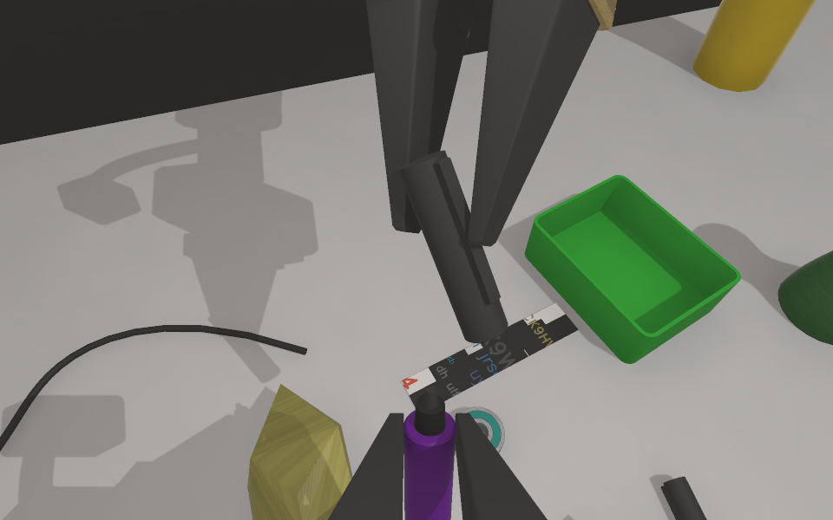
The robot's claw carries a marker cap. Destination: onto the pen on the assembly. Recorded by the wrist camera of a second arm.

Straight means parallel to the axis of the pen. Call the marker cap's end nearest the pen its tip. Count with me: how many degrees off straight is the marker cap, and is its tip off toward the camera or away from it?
8 degrees, toward the camera.
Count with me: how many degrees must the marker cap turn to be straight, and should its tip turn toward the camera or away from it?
8 degrees, away from the camera.
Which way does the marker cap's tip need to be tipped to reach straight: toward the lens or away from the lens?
Away from the lens, by 8°.
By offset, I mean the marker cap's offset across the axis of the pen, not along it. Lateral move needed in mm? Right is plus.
-14 mm
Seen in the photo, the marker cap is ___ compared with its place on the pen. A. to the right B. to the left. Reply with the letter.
A
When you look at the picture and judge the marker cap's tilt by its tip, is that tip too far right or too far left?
The tip is too far right.
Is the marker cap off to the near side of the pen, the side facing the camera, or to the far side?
far
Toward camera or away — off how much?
18 mm away from the camera.
